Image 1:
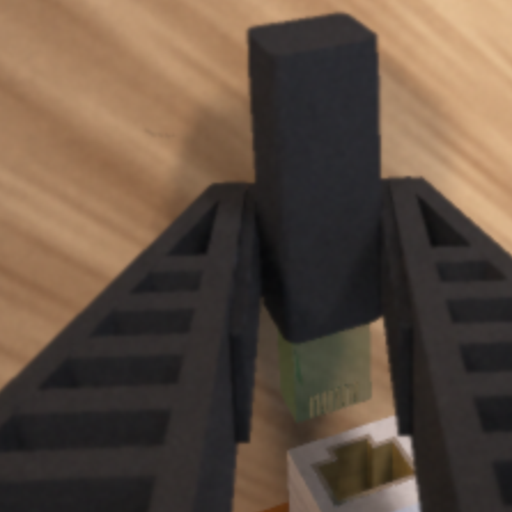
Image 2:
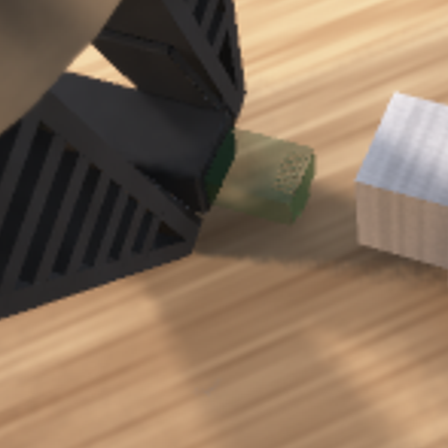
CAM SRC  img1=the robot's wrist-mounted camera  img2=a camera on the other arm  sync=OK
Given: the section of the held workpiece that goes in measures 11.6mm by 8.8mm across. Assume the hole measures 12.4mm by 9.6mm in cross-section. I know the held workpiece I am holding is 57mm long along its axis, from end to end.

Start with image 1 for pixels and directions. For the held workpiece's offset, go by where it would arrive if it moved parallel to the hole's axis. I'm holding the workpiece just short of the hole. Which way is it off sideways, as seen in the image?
Left.
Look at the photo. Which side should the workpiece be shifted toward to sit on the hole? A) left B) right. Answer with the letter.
B
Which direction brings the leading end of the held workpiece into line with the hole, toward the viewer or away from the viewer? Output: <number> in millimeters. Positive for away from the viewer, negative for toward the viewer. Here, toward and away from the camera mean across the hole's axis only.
-2.1
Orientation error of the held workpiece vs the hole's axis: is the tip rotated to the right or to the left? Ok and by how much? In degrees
Right, 1°
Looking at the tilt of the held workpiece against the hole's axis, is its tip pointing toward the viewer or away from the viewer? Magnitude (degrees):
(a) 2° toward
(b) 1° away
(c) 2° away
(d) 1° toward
c
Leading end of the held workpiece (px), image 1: [326, 397]
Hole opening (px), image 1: [366, 470]
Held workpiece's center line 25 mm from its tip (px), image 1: [320, 249]
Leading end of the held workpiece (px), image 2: [303, 187]
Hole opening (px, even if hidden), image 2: [376, 169]
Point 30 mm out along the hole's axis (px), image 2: [205, 123]
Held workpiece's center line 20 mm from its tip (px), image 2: [191, 157]
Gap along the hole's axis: 11.1 mm
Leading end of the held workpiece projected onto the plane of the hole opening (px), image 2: [367, 205]
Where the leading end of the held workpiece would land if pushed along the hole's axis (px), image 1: [327, 460]
